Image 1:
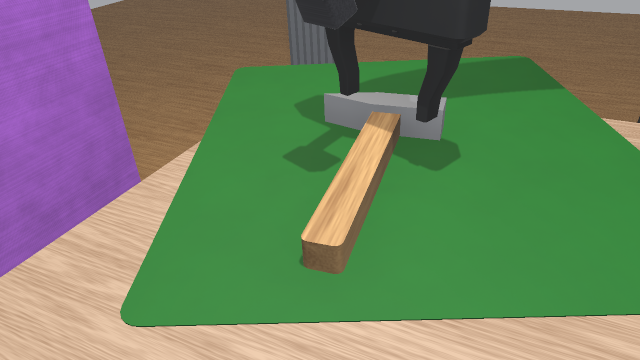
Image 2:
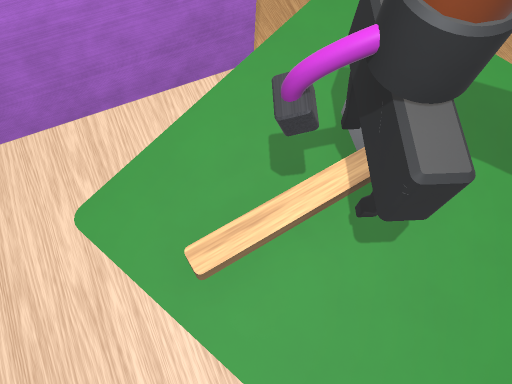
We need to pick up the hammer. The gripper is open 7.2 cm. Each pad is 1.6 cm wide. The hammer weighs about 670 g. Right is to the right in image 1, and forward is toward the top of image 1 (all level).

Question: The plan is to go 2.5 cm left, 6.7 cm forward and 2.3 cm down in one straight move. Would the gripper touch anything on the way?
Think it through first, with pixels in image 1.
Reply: Path of the gripper's tip: (385, 104) to (350, 99)
Height above the table: 4.4 cm to 2.2 cm
After 5.0 cm, a finger hits the hammer at (327, 93).
Answer: Yes
